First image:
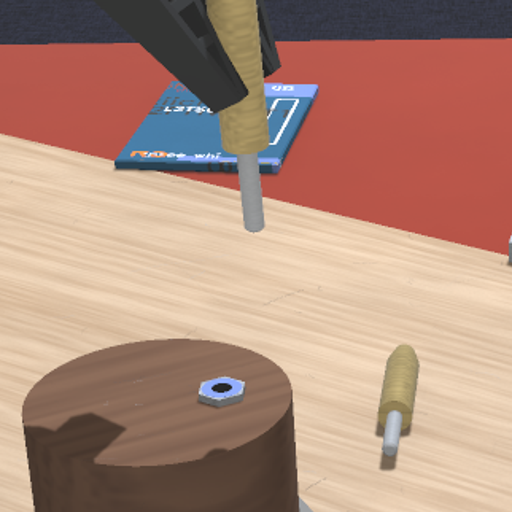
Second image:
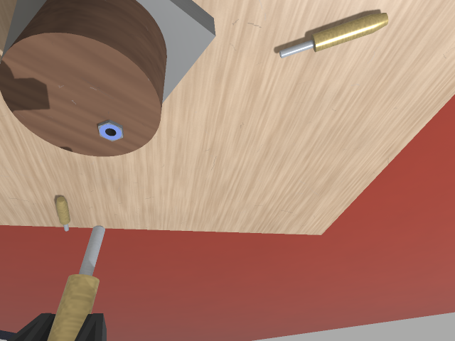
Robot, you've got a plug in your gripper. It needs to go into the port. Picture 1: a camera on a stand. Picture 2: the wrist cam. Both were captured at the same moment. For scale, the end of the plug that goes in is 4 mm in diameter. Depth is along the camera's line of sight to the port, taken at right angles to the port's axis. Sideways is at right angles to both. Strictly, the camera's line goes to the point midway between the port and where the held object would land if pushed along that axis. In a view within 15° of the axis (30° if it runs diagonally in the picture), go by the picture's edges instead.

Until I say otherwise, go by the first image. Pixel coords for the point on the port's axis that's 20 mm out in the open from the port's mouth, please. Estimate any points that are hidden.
[214, 300]
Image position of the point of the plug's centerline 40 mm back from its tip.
[234, 35]
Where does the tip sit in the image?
[254, 229]
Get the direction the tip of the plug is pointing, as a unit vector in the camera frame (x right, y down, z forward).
[0.04, 0.85, 0.52]
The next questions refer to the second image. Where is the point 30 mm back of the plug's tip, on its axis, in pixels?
[71, 322]
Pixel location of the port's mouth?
[110, 132]
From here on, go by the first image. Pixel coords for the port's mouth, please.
[221, 388]
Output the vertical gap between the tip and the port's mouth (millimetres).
37.1 mm
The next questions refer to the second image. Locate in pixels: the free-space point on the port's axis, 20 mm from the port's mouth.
[100, 170]
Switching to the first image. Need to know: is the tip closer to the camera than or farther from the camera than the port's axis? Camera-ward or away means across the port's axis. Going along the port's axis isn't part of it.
closer
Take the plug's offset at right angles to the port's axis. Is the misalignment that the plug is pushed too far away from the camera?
No
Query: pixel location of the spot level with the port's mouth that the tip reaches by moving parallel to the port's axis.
[266, 397]
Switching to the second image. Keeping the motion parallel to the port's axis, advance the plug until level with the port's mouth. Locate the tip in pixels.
[116, 150]
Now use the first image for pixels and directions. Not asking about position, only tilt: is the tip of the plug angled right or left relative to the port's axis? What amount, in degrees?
right, 1.9°
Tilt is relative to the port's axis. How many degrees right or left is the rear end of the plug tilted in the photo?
1.9° left.
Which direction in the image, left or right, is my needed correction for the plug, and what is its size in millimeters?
Left, 8.9 mm
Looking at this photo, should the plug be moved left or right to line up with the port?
It should be moved left.
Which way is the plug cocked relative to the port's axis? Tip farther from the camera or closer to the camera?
farther
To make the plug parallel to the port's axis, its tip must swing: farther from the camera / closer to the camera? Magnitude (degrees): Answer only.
closer, 3.2°
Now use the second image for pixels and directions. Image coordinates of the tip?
[99, 227]
